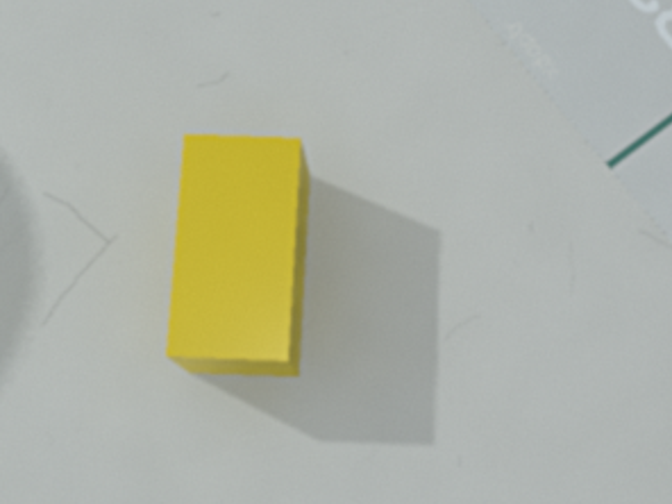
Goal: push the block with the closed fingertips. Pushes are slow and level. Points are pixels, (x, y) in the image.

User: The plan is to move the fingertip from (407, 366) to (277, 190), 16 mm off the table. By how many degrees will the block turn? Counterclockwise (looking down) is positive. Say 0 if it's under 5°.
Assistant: 15

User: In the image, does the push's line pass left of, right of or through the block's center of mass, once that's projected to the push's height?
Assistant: Right of it

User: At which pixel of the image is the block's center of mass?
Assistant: (243, 259)

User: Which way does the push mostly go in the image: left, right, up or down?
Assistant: up
